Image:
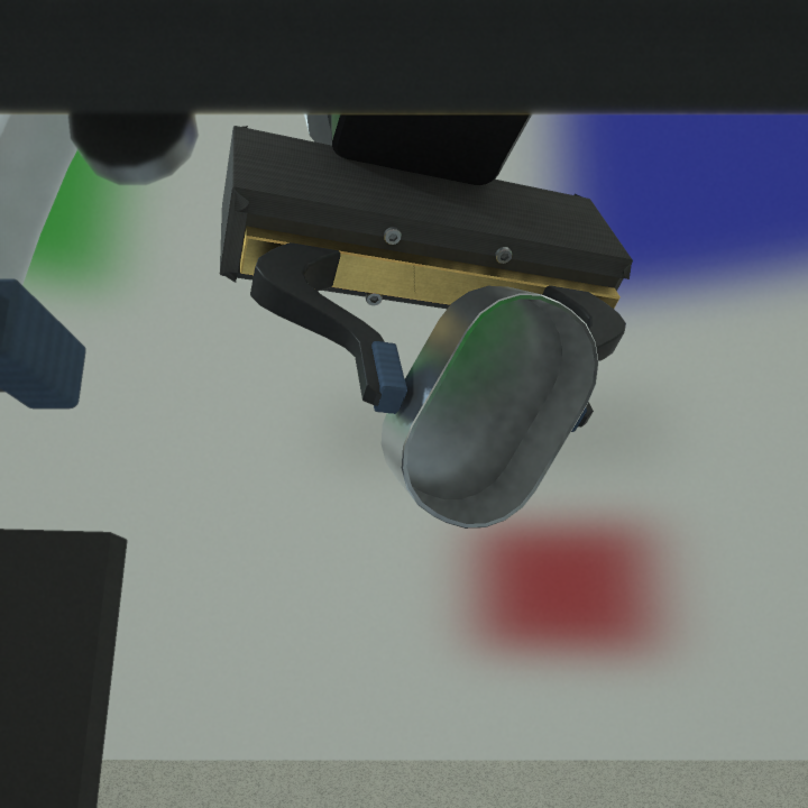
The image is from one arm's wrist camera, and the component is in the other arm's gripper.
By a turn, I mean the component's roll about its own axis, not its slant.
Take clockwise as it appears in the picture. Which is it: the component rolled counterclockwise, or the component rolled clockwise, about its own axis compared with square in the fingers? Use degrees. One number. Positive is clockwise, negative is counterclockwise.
+21
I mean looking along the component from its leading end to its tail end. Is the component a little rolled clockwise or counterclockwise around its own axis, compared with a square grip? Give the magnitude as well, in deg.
21 degrees clockwise
